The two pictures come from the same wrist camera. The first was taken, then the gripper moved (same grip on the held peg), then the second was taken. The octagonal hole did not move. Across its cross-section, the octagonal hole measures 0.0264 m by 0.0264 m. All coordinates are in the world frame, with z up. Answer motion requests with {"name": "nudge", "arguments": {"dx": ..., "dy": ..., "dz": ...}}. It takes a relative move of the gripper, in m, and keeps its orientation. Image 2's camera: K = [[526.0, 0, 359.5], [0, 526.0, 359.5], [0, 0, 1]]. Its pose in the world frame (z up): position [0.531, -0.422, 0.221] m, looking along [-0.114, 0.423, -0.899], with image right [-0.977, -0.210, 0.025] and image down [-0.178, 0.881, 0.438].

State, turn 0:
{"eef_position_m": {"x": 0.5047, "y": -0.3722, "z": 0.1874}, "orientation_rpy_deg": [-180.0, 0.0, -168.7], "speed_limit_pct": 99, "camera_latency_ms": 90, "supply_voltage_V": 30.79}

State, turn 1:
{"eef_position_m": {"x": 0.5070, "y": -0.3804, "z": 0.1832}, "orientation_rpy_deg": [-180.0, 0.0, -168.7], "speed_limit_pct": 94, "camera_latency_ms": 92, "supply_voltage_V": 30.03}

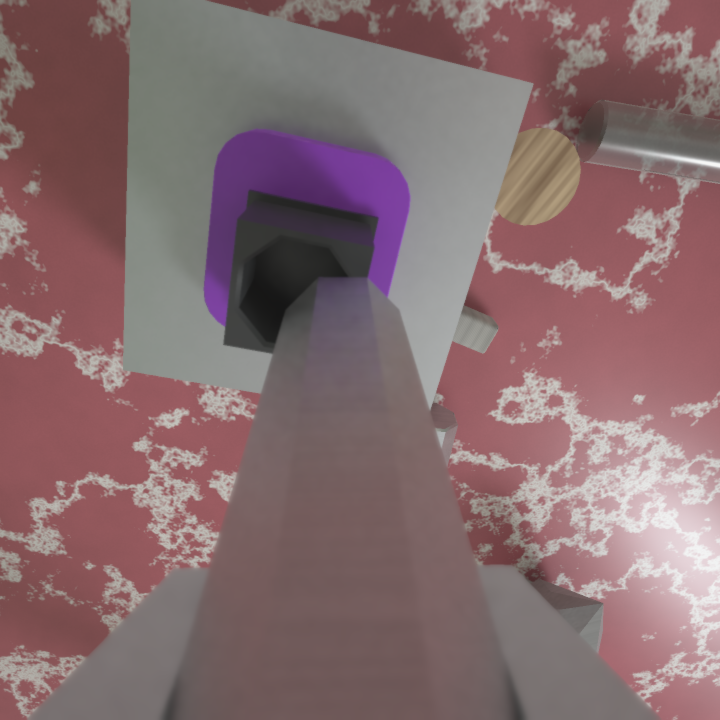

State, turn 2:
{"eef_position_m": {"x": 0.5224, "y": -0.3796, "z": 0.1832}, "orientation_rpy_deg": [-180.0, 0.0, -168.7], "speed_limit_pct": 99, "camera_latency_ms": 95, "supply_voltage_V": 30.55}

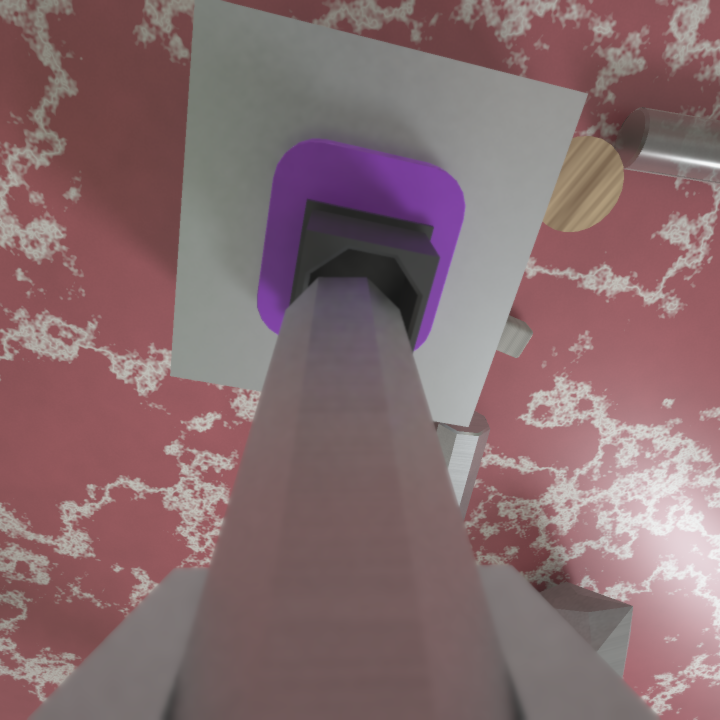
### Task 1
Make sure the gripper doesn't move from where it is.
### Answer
{"name": "nudge", "arguments": {"dx": 0.0000, "dy": 0.0000, "dz": 0.0000}}
